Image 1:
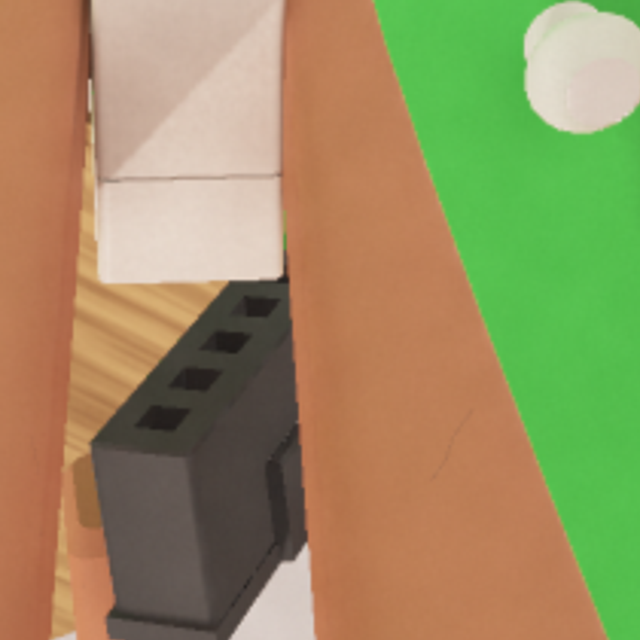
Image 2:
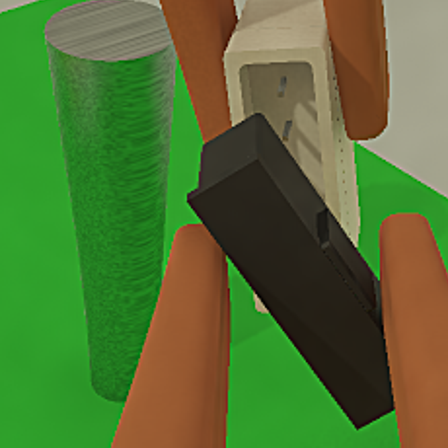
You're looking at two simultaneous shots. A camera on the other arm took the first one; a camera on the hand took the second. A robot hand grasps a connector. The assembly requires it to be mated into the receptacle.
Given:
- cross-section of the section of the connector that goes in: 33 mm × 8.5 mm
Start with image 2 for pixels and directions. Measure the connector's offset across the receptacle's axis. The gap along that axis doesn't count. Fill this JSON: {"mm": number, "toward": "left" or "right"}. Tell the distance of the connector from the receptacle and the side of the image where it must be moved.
{"mm": 3.5, "toward": "left"}
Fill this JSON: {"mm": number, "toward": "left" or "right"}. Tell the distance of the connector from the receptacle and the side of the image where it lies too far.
{"mm": 3.5, "toward": "right"}
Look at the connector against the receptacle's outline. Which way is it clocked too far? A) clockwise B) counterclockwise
B
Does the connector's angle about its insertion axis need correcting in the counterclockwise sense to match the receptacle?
No.
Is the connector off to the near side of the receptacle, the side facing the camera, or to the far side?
near
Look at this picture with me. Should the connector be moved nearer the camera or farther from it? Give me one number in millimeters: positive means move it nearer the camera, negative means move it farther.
-1.2 mm
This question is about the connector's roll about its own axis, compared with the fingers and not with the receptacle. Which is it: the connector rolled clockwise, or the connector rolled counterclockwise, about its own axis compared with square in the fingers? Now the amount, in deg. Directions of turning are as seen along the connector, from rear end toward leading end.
30° counterclockwise
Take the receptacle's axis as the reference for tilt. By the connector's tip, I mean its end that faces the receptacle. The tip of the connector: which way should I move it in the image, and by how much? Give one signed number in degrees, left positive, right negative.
-6°
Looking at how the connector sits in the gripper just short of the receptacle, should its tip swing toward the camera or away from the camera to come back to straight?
Its tip should swing 3° toward the camera.
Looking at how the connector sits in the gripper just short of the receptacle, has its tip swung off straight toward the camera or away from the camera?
Its tip has swung 3° away from the camera.
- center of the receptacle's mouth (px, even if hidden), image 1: (177, 172)
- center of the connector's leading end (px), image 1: (226, 341)
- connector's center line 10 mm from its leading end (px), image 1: (241, 454)
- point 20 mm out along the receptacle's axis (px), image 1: (179, 406)
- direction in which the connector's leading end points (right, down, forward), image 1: [-0.13, -0.93, -0.34]
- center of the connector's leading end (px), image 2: (306, 235)
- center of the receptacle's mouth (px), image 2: (288, 186)
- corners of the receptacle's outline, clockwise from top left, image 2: (237, 64), (311, 60), (335, 298), (267, 301)
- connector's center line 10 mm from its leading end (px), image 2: (308, 274)
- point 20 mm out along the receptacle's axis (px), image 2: (270, 260)
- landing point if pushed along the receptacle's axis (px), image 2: (316, 183)
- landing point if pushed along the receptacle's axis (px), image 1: (226, 171)
